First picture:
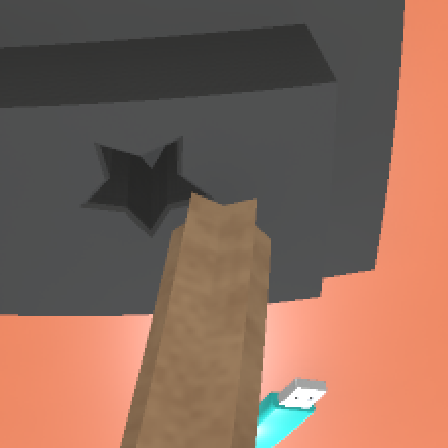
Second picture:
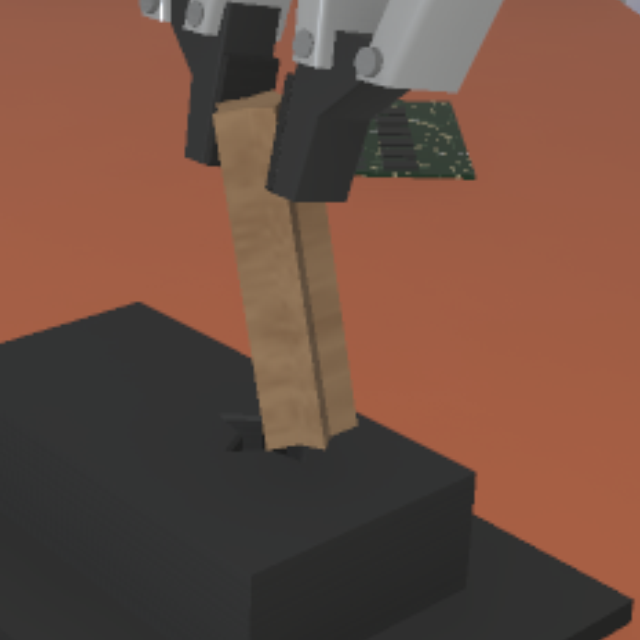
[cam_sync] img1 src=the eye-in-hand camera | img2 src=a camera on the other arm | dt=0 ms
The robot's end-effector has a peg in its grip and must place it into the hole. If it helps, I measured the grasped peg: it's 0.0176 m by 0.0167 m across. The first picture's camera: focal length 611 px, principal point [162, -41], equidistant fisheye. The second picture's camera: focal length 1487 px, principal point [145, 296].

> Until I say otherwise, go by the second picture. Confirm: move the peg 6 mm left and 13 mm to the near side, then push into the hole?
No. That move goes the wrong way. Tilt the peg's back end 10 degrees right and 5 degrees to the near side, pivoting on its tip. Twist it 4 degrees counterclockwise, as seen from its back end. Move the peg 6 mm left and 13 mm to the far side. Then push it straight in.
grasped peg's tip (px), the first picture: [222, 225]
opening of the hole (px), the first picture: [144, 186]
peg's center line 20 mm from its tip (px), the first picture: [208, 317]
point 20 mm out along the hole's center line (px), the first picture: [141, 265]
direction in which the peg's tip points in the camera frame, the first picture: [0.17, -0.38, 0.91]
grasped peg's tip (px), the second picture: [307, 432]
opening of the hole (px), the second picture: [276, 431]
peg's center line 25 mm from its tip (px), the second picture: [287, 303]
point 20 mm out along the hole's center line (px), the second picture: [279, 336]
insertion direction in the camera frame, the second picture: [0.00, 0.92, 0.39]
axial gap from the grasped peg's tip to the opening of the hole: 7 mm
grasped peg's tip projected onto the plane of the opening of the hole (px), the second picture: [305, 465]
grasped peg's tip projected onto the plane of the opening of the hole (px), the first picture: [219, 200]
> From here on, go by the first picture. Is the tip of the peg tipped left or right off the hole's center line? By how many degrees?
right, 10 degrees
